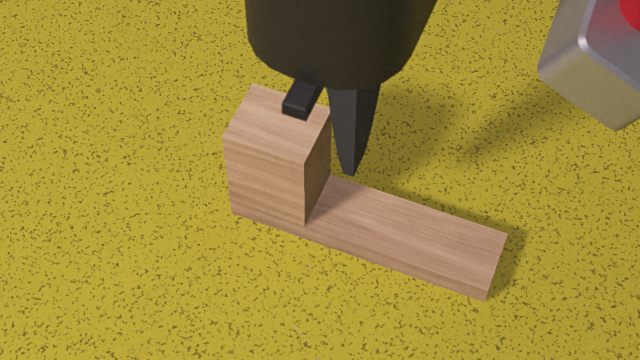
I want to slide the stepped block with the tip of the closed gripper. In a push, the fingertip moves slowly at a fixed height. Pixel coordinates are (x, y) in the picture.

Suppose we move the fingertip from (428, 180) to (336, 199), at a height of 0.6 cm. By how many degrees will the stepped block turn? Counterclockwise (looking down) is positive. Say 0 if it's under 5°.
-17
